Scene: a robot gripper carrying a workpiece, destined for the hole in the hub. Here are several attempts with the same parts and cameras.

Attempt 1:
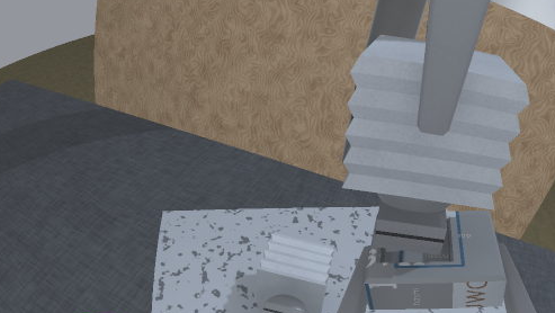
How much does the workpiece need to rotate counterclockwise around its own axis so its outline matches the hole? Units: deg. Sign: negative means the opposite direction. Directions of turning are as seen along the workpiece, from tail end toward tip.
0.0
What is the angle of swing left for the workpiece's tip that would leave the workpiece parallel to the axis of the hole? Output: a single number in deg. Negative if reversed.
-11.3
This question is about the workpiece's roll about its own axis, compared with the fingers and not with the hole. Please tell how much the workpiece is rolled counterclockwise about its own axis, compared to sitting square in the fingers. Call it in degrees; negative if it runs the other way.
0.0
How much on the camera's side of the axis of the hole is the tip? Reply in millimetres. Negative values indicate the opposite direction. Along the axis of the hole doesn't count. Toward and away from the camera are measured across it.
0.3
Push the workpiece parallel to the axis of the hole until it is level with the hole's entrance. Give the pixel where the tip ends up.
(409, 238)

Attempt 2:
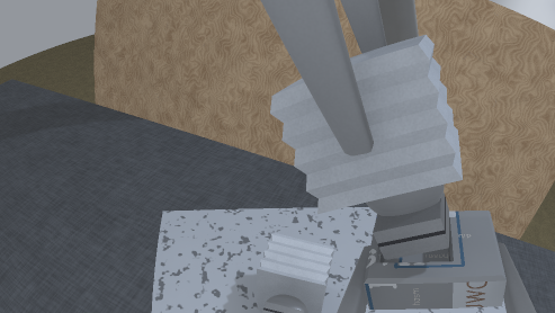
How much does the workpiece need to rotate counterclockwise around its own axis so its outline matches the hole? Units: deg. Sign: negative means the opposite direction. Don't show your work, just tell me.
2.1
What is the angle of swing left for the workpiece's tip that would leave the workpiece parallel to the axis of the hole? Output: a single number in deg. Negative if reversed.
14.0
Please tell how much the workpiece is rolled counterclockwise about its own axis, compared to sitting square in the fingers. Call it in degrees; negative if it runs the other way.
2.4
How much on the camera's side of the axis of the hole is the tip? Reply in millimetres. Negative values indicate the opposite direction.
3.4
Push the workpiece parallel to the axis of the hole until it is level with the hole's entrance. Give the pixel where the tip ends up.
(419, 242)

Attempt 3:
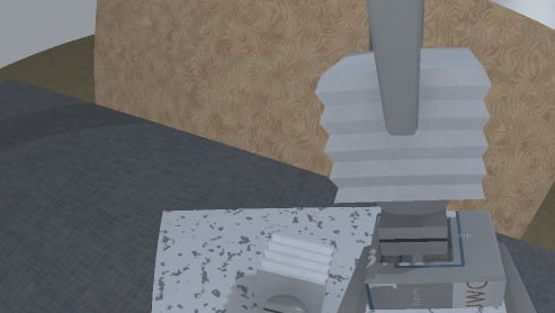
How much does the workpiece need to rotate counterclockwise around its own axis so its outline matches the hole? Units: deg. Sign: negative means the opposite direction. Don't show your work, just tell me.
0.0
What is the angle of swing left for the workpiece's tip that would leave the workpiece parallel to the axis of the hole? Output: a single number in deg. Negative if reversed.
0.0
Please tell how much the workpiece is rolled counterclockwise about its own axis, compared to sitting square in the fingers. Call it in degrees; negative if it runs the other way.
0.0
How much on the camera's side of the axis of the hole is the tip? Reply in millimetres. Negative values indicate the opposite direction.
0.0
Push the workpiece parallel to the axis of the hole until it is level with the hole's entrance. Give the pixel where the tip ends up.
(415, 237)

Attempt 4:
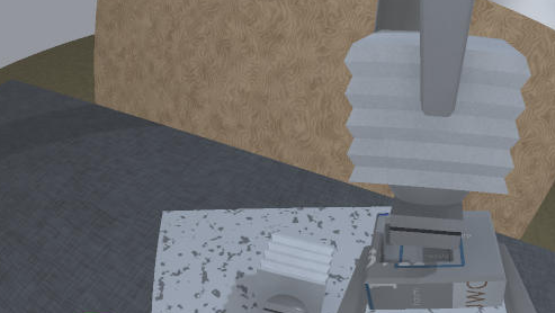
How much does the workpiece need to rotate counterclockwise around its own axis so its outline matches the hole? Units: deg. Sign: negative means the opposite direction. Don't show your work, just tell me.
3.1
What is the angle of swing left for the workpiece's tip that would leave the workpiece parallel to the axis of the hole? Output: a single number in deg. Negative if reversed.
-5.1
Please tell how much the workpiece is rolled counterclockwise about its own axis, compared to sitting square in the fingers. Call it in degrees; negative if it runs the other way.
-3.1
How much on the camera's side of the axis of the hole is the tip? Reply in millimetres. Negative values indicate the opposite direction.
3.4
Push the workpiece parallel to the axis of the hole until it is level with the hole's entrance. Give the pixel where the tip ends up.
(426, 242)

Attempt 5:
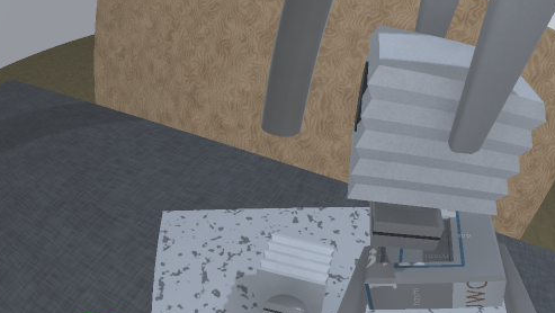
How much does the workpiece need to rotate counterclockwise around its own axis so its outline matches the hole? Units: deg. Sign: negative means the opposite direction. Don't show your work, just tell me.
-8.2
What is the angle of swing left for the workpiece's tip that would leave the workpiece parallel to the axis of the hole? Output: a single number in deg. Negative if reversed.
-15.9
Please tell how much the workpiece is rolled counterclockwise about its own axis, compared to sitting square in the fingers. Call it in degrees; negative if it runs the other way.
-8.3
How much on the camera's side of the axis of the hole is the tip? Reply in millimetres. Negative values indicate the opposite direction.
-0.8
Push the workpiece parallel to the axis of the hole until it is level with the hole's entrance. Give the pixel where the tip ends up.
(401, 237)

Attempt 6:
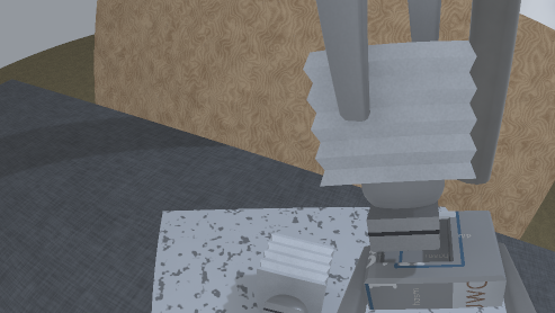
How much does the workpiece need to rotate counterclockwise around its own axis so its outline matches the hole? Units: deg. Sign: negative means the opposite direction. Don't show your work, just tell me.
-0.9
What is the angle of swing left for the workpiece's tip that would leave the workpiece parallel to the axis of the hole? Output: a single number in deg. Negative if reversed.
0.2
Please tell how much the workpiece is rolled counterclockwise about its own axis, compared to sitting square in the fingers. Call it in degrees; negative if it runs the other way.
22.0
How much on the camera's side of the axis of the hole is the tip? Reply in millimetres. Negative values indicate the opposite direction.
4.6
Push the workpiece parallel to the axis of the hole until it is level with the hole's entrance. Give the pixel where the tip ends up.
(407, 245)

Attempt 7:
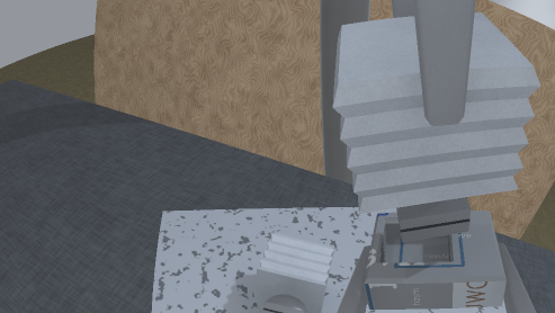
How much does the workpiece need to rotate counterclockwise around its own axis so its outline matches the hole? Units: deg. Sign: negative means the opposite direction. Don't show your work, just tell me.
-10.0
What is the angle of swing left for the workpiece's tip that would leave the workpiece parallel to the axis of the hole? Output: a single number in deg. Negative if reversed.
0.5
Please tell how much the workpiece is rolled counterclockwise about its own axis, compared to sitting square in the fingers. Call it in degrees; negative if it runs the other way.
-0.4
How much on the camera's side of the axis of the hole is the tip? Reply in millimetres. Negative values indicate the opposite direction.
-0.6
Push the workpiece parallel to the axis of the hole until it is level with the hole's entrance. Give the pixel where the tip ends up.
(430, 236)

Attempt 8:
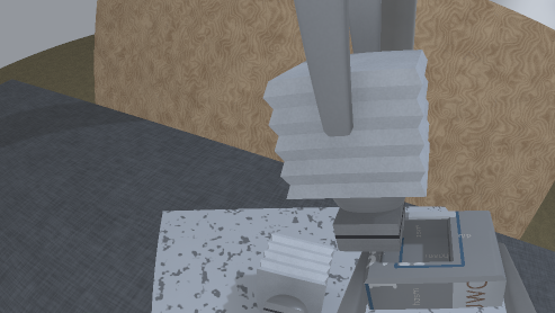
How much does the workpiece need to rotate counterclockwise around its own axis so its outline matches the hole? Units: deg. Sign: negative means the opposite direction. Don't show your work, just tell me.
1.6
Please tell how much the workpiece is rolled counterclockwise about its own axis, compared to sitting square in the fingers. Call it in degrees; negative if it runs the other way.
0.8
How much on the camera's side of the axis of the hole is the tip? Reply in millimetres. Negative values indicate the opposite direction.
-5.7
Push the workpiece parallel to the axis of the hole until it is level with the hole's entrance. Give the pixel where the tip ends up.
(374, 233)
